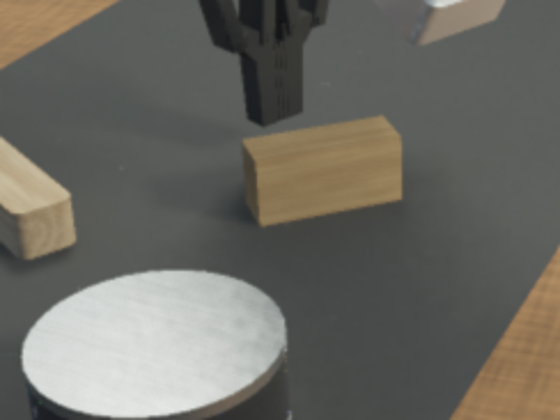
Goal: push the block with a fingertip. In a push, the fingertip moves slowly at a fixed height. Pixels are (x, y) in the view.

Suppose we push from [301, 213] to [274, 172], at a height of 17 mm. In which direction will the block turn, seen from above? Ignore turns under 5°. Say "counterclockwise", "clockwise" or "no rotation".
clockwise
